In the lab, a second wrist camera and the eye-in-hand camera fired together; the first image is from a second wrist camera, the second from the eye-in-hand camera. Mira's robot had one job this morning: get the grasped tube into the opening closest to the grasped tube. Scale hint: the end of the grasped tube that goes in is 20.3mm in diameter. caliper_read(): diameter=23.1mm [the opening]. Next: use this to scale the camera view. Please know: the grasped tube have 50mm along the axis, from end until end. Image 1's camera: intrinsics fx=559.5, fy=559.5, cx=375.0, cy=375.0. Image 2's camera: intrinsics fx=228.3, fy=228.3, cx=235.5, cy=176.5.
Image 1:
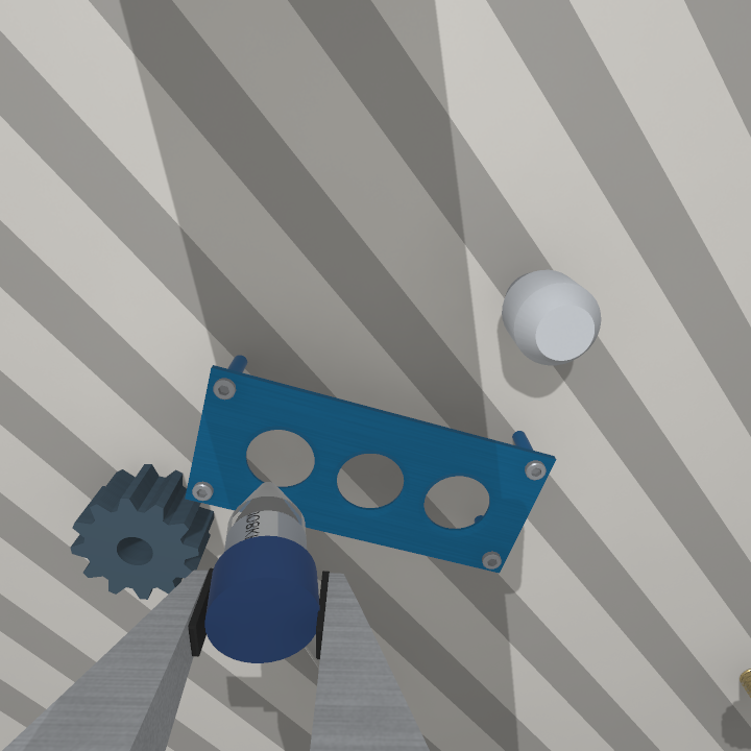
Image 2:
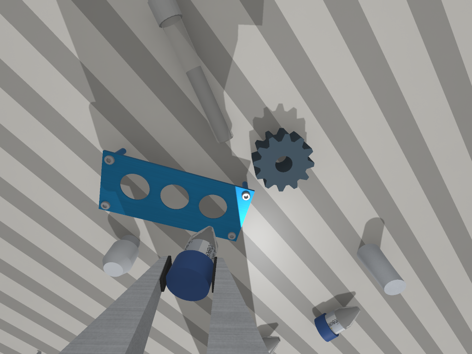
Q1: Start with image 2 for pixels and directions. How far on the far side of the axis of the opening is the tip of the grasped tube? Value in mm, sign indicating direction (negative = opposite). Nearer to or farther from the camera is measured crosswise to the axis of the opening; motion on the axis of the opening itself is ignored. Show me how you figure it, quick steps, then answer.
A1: Image 2: leading end at (210, 228), opening at (212, 207)
Image 1: leading end at (268, 489), opening at (279, 461)
Let g be the gap along the axis, d the offset away from image 2's camera, and s the offset to the right in image 2
s ≈ 0.6 mm
In image 2 it looks 15.2 mm out along the axis: 0.52 g + 0.85 d = 15.2
In image 1 it looks 8.5 mm out along the axis: 0.55 g - 0.83 d + 0.1 s = 8.5
Solving: g = 22.0 mm, d = 4.4 mm
Answer: 4.4
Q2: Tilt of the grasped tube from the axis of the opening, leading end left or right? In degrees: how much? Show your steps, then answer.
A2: Leading end at (210, 228)
30 mm back along its center line: (198, 258)
If it were straight, that would be at (205, 258)
The difference has a component of 7.2 px left
At about 1.64 px/mm, that's 7.2 / 1.64 = 4.4 mm
Its back end leans asin(4.4 / 30) = 8° that way, so its leading end points right
Answer: 8° right
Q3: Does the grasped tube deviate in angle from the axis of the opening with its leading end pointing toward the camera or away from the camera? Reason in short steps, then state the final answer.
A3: Leading end at (210, 228)
30 mm back along its center line: (198, 258)
If it were straight, that would be at (205, 258)
The difference has a component of 1.2 px away from the camera
At about 1.27 px/mm, that's 1.2 / 1.27 = 0.9 mm
Its back end leans asin(0.9 / 30) = 2° that way, so its leading end points toward the camera
Answer: Toward
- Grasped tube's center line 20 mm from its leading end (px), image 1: (266, 532)
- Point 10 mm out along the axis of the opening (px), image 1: (274, 478)
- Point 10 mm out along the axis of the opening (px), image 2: (211, 214)
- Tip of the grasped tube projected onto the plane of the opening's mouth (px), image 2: (212, 212)
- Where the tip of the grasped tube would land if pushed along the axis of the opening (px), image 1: (279, 450)
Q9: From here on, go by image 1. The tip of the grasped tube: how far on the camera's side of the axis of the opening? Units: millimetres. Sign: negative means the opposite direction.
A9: 4.2
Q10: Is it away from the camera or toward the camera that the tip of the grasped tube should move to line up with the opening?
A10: Away
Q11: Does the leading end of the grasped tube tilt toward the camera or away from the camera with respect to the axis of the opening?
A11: Away
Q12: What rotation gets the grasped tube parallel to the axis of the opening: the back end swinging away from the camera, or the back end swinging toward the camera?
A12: Away
